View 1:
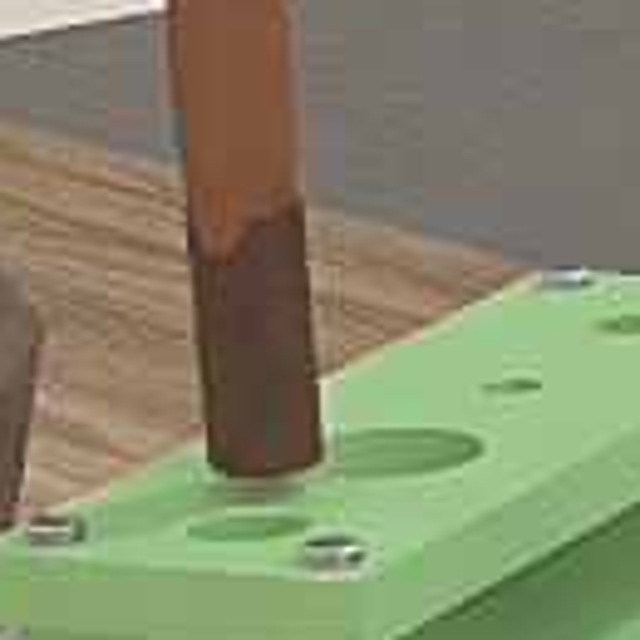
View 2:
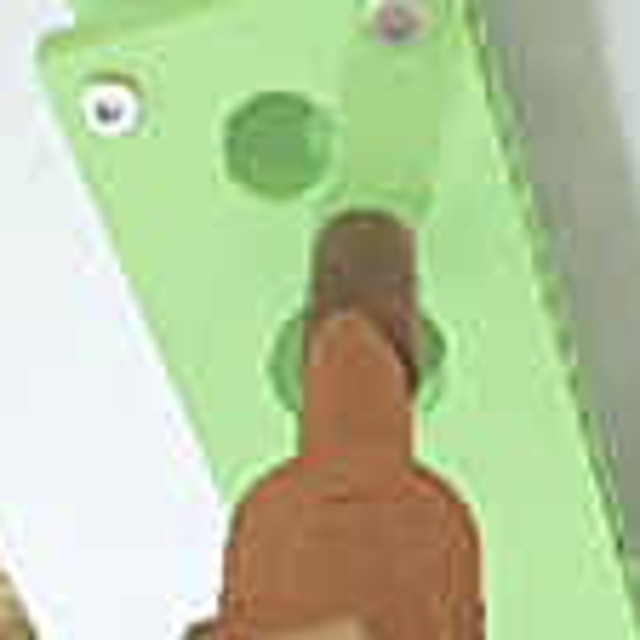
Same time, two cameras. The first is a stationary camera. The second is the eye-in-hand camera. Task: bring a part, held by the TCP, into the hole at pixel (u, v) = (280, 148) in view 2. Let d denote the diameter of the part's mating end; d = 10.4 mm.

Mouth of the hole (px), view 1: x=246, y=523
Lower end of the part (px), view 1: x=266, y=461
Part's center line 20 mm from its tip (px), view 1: x=246, y=240
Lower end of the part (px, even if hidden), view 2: x=363, y=255
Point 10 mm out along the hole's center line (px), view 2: x=277, y=199
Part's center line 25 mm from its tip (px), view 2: x=358, y=390
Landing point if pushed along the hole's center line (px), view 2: x=363, y=244
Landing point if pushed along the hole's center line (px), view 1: x=268, y=486
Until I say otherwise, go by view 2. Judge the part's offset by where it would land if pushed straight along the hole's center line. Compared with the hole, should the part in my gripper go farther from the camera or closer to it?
It should go closer to the camera.
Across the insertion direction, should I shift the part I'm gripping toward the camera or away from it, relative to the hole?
I should shift it toward the camera.
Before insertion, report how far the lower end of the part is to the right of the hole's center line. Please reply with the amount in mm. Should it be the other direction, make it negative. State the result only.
8.0
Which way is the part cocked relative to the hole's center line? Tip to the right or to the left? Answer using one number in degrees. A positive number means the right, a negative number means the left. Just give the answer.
1
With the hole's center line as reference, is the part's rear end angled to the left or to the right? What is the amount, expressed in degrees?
Left, 1°
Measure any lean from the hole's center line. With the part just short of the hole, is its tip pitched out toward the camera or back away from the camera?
Back away from the camera
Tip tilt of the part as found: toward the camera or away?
As found, the tip is tilted 2° away from the camera.
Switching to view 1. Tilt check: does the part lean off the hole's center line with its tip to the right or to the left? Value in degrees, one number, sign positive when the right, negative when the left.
1
